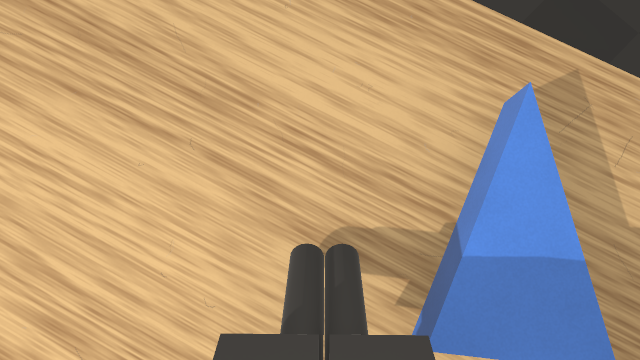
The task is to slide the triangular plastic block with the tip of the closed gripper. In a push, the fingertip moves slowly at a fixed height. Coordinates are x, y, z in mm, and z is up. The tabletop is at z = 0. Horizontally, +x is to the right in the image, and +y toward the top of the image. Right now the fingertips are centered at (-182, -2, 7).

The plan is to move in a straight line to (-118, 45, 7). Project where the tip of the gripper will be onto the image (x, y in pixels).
(523, 109)

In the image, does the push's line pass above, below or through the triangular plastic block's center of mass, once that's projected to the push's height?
Above it

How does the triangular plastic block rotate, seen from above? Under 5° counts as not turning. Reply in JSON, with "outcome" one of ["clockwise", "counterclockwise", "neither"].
{"outcome": "clockwise"}

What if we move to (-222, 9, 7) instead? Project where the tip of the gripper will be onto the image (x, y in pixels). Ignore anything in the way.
(197, 223)
